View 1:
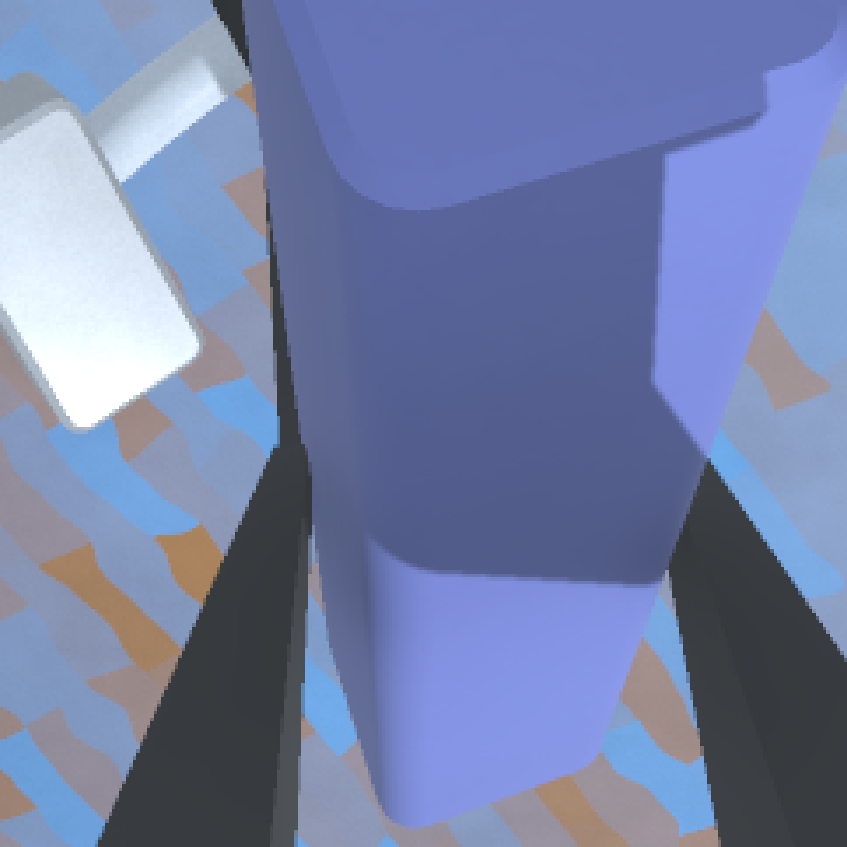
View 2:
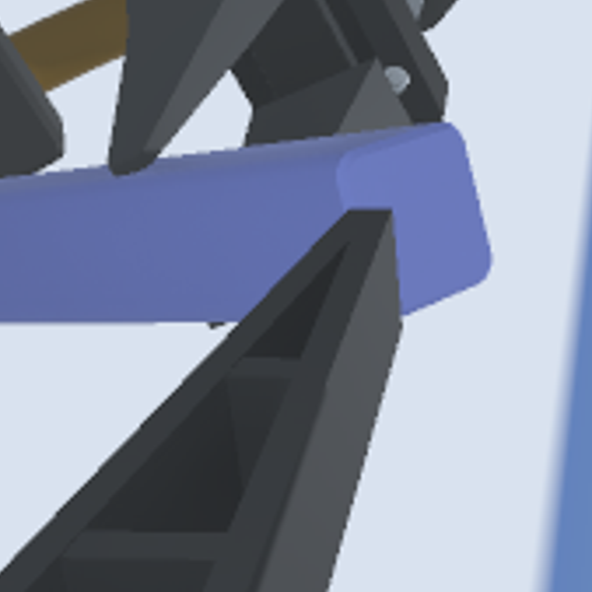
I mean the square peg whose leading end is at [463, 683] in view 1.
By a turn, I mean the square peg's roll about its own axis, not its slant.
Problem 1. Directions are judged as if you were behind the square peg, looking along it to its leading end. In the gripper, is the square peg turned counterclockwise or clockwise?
Counterclockwise
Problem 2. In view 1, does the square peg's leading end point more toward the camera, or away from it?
Away
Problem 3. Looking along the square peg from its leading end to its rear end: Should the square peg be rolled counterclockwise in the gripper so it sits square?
Yes
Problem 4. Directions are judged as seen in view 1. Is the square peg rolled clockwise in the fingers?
No
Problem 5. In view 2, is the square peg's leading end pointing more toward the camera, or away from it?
Toward
